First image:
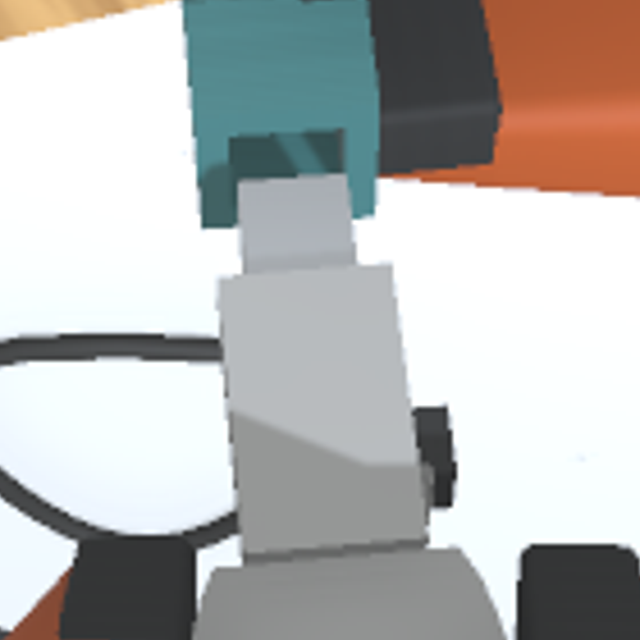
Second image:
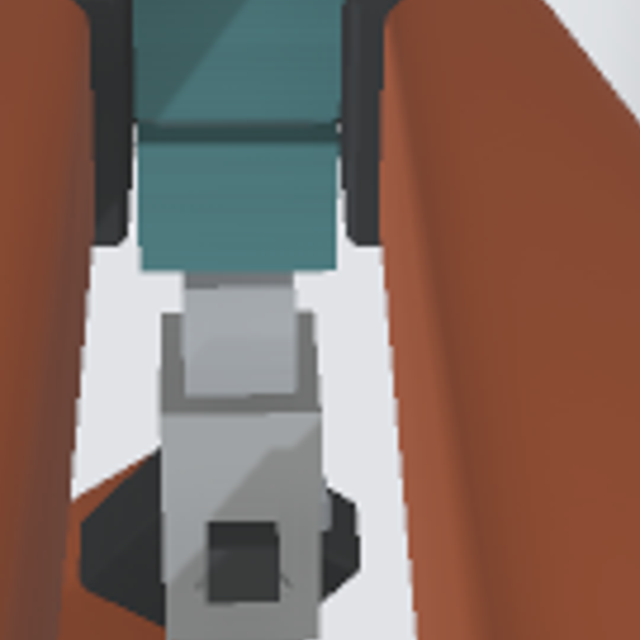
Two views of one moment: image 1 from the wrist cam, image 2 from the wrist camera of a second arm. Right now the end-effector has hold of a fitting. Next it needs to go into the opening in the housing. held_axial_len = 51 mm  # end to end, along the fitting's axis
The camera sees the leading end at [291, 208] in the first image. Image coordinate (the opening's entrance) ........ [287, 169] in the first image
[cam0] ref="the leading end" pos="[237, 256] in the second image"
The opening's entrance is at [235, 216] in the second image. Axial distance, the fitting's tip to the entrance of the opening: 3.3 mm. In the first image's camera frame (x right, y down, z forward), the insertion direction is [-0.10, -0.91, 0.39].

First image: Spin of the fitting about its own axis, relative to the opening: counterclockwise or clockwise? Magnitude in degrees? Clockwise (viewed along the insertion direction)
0°

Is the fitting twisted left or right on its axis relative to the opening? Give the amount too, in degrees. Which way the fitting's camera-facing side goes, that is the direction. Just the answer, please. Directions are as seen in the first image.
0°

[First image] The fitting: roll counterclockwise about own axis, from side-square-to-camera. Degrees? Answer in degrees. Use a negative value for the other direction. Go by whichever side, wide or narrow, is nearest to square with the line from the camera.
-4

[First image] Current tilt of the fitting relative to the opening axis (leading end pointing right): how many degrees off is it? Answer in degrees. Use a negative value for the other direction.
0

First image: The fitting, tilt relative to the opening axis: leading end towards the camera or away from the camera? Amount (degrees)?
towards, 1°

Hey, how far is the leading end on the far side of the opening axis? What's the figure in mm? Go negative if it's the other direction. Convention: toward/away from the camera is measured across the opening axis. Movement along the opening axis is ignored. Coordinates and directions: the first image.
0
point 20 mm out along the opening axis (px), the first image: [314, 416]
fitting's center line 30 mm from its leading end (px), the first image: [337, 598]
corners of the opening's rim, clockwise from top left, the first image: [228, 136], [345, 128], [344, 200], [232, 208]
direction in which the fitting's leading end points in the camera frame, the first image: [-0.11, -0.92, 0.38]
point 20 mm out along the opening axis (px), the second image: [235, 451]
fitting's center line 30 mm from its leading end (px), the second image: [241, 595]
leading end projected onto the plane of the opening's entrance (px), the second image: [237, 216]
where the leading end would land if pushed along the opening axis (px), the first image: [287, 170]

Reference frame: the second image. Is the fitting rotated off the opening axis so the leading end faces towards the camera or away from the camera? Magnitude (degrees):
0°
